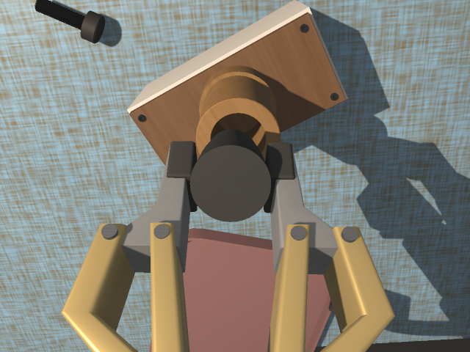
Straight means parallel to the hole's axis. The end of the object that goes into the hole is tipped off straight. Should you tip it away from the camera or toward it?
toward
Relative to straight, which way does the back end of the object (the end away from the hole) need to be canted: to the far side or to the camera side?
Far side
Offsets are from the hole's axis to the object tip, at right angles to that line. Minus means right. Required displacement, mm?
-2.6 mm
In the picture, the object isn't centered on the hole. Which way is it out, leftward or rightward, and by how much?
Leftward, 2.6 mm
